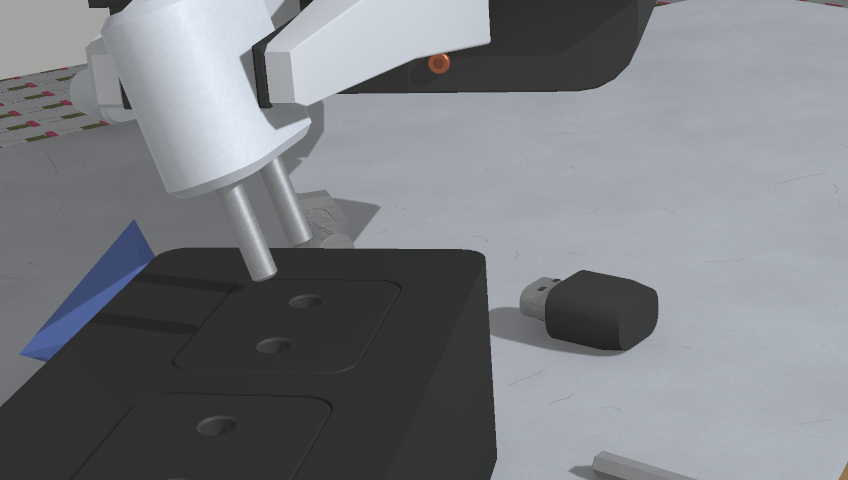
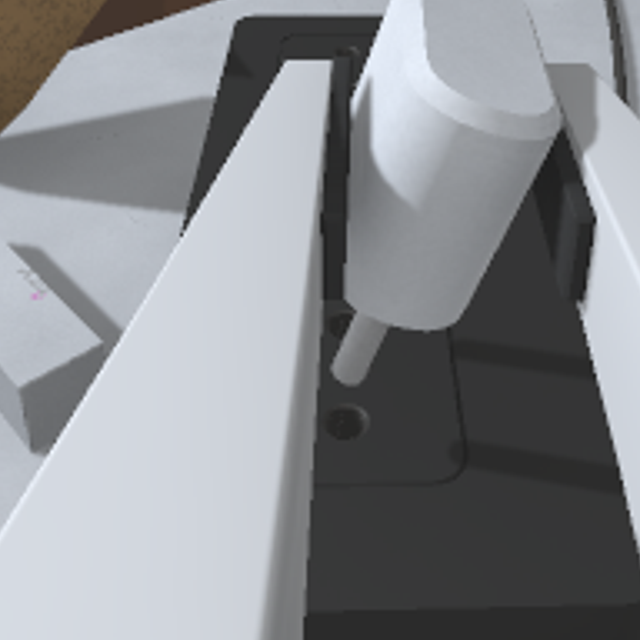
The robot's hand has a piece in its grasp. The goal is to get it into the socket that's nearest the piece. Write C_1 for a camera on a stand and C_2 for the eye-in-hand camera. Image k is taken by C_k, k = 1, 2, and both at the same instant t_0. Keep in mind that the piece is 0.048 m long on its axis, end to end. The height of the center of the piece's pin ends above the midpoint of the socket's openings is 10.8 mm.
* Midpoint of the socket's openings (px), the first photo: [291, 322]
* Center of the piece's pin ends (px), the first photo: [284, 260]
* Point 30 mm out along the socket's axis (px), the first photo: [273, 154]
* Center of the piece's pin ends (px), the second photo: [349, 319]
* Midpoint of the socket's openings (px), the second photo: [345, 369]
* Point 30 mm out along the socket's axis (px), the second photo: [345, 197]
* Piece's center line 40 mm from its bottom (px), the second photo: [454, 84]
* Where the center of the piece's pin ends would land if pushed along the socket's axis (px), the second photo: [349, 378]
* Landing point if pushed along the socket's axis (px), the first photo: [291, 318]
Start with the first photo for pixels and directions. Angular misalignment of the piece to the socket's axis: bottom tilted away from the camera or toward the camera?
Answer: Toward
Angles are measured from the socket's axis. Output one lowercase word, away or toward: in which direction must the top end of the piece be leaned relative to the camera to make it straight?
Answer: toward
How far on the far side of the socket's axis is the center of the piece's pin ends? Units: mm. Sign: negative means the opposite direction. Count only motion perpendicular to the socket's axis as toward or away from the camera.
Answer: 1.7
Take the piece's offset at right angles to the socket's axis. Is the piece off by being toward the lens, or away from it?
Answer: Away from the lens, 1.7 mm.
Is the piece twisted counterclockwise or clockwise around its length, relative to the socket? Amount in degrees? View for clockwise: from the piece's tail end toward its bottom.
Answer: Clockwise, 1°
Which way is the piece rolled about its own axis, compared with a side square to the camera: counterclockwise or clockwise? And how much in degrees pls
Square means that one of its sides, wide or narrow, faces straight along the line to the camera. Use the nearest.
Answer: Clockwise, 25°
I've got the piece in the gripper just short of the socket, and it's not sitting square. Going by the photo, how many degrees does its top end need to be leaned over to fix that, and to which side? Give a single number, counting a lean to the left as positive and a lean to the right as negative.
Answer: -16°
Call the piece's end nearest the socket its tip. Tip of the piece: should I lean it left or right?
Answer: Left.
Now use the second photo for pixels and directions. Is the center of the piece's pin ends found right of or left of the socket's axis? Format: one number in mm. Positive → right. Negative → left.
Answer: 0.5
